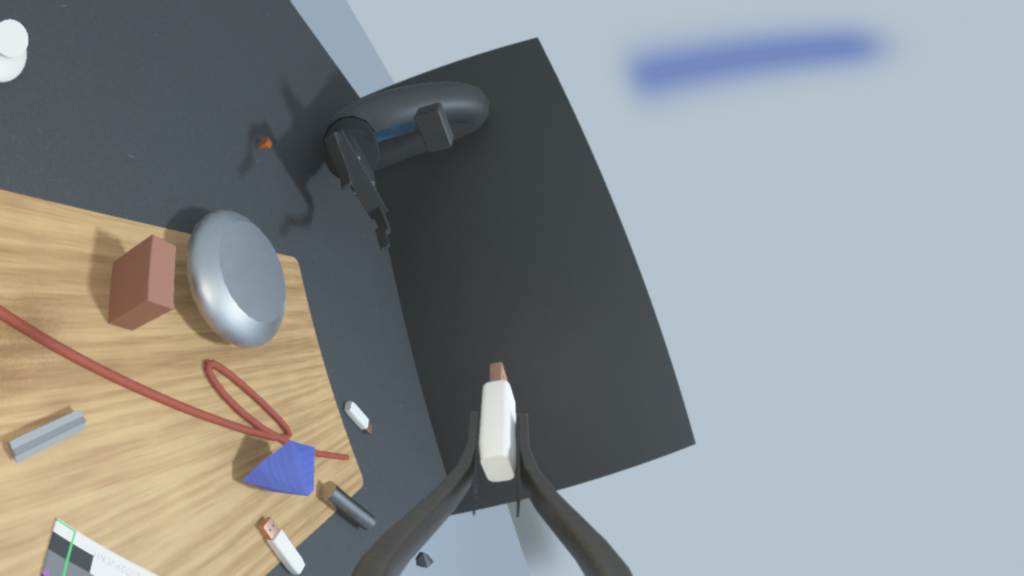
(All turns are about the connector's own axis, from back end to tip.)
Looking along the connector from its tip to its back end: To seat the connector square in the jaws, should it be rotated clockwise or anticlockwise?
anticlockwise

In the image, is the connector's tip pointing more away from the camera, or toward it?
away

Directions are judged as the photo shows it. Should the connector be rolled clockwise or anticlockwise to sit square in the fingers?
clockwise

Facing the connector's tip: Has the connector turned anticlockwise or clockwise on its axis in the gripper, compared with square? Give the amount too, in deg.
clockwise, 15°

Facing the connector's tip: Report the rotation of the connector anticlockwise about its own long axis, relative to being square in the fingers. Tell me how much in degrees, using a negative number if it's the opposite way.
-15
